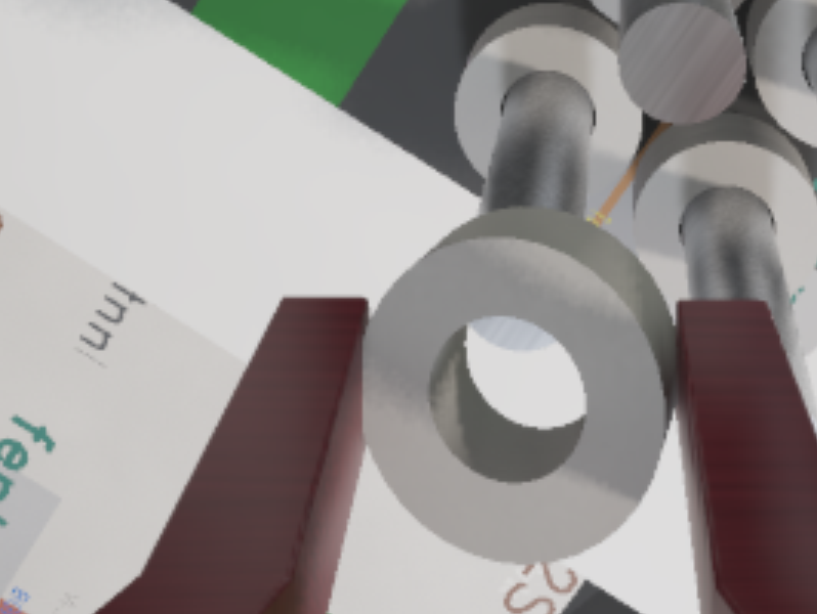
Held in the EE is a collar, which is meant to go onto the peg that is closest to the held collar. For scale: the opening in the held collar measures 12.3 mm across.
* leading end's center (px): (536, 352)
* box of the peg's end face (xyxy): [459, 238, 579, 351]
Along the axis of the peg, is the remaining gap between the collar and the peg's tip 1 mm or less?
no
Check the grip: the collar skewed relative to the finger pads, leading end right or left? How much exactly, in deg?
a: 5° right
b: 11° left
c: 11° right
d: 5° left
c
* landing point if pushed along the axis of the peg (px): (545, 277)
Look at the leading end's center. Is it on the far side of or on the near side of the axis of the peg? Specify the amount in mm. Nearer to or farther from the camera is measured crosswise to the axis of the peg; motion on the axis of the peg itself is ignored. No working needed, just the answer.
2.2 mm to the near side
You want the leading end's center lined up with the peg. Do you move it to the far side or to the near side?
far side
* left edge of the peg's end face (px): (459, 285)
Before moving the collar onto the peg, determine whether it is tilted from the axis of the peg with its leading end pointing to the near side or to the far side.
far side
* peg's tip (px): (519, 295)
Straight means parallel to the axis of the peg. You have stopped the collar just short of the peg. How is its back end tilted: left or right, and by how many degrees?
Left, 11°
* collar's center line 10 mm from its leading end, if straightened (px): (527, 428)
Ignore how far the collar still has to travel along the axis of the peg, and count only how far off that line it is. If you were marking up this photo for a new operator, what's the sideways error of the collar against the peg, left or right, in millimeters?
Right, 2.2 mm
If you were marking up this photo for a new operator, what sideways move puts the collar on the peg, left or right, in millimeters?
Left, 2.2 mm
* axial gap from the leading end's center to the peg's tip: 12.1 mm
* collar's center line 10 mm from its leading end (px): (506, 399)
